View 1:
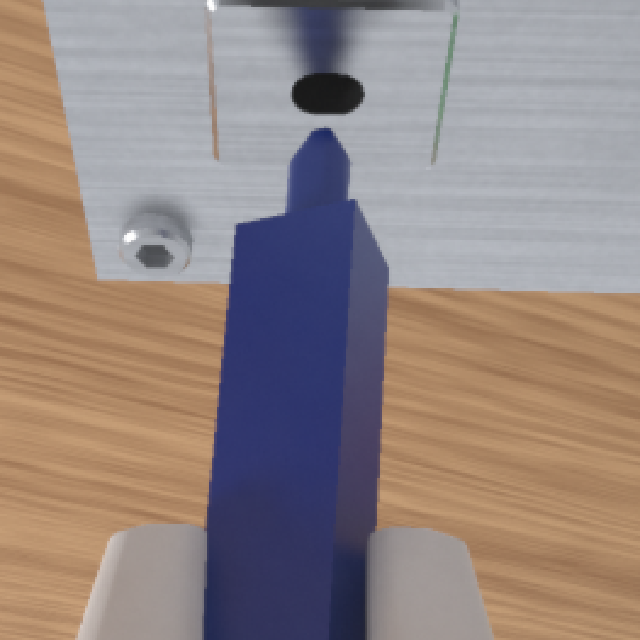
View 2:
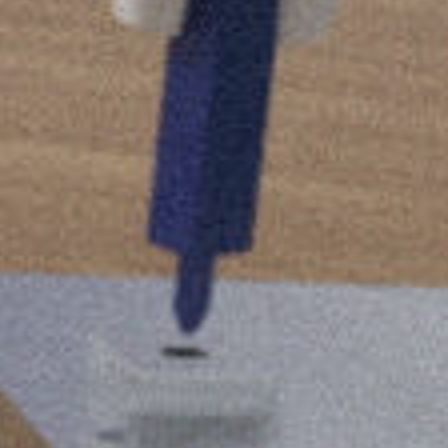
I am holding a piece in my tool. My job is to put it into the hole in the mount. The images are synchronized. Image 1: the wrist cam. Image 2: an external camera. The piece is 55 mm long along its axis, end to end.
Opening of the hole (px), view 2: [184, 352]
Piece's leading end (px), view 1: [322, 134]
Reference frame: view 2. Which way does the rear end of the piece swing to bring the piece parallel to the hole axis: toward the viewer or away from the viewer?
Away
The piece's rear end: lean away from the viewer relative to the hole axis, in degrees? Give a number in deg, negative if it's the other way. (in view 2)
-2
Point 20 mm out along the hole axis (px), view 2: [212, 159]
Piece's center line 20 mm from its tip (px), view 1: [302, 394]
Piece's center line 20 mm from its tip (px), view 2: [210, 139]
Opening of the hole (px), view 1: [327, 94]
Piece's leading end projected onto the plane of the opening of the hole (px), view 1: [322, 106]
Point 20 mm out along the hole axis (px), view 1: [320, 347]
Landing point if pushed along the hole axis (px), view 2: [185, 355]
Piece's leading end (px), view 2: [188, 332]
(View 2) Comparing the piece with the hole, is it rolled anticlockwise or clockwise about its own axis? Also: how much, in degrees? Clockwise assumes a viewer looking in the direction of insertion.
22 degrees anticlockwise
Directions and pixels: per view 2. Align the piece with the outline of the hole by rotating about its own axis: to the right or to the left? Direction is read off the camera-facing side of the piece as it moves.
Left
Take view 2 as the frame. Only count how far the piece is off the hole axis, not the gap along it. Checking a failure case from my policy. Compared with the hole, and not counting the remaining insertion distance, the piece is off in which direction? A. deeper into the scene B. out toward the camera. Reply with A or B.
B
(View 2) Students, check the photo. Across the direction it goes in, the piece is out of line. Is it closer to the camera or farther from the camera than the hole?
Closer
